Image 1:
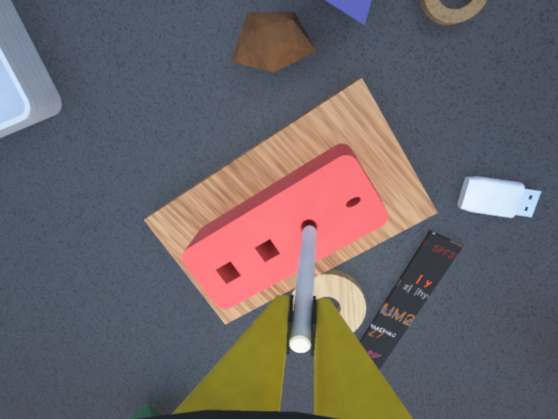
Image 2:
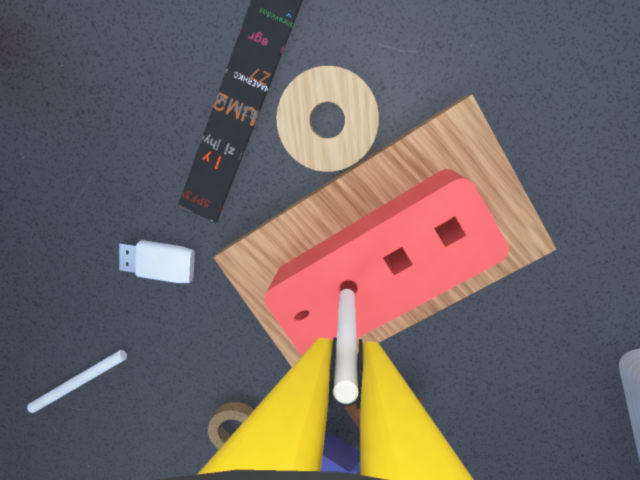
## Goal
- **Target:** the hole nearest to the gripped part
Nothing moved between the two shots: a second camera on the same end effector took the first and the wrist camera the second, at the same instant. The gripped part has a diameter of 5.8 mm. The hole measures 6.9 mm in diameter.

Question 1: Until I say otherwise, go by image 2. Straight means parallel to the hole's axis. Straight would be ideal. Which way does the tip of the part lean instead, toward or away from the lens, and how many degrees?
Away from the lens, 4°
